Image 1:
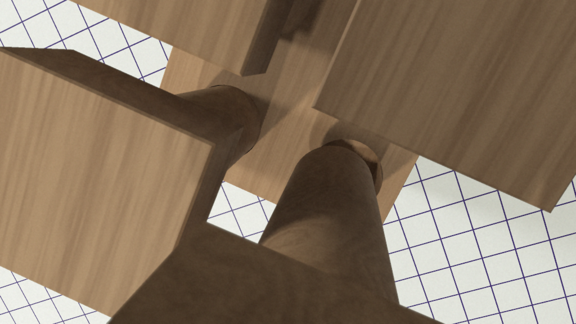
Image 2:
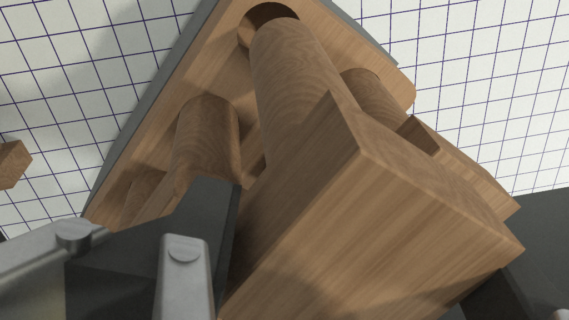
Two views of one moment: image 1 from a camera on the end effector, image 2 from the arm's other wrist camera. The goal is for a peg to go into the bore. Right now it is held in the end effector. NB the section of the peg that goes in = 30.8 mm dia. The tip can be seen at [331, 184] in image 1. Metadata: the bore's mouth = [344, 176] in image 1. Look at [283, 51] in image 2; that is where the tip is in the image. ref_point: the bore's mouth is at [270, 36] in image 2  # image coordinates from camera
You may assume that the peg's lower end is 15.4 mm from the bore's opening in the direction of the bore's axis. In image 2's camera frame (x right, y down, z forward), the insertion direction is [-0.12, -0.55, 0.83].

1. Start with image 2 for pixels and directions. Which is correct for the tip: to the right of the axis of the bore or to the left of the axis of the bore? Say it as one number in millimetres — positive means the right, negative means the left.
3.4
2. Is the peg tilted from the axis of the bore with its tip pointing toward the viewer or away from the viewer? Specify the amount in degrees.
0°
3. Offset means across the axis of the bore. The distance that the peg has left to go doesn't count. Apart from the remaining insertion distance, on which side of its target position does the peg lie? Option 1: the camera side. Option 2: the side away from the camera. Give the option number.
2
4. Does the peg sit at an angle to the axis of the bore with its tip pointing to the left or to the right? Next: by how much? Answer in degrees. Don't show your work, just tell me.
0°
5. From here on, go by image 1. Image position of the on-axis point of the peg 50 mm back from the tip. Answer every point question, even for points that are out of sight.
[324, 238]
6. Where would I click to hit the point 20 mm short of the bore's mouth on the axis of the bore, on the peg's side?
[344, 191]
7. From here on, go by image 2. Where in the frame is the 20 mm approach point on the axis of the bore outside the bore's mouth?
[274, 50]
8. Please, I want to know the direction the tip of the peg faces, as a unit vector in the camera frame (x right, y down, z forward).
[-0.12, -0.55, 0.83]
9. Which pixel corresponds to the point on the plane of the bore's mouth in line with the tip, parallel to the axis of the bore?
[279, 40]
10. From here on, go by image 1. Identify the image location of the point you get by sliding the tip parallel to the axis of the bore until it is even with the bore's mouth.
[332, 173]
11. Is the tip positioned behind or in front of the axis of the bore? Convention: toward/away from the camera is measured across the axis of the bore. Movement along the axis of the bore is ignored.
in front
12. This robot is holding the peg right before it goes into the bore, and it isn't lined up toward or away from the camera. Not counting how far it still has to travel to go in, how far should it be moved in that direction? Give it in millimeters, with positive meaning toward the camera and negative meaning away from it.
-0.9 mm
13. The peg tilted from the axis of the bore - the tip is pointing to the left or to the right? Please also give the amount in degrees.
0°
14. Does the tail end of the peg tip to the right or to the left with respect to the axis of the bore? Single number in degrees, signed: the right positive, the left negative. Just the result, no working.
0
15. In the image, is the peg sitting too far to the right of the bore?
No
